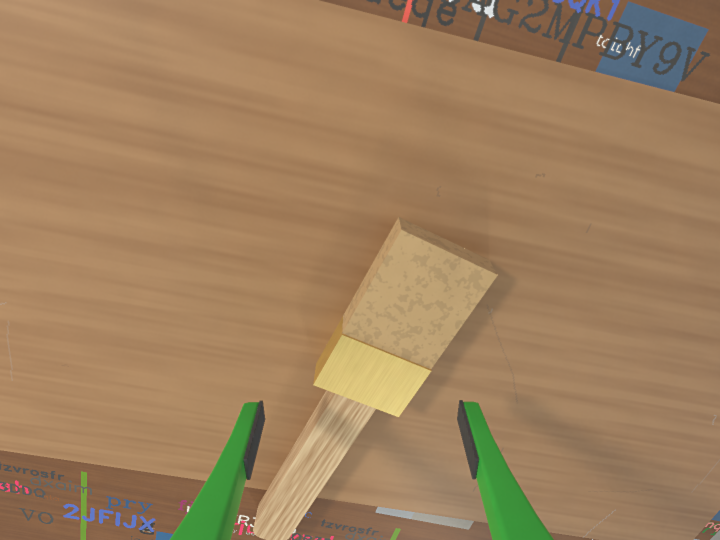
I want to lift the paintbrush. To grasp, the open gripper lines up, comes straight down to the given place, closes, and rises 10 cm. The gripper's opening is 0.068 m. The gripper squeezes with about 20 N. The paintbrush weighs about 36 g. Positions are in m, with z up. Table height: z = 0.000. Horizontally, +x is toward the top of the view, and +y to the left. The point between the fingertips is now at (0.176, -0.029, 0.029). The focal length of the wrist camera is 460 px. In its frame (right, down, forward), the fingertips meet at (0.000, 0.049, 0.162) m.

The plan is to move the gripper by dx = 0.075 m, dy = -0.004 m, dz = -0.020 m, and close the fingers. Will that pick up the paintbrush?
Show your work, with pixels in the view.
Open fingertips: (265, 184) and (481, 183)
Their height above the table: 0.009 m
Way in: clear.
Between the pads: nothing. They close 0.010 m to the side of it.
Answer: No.
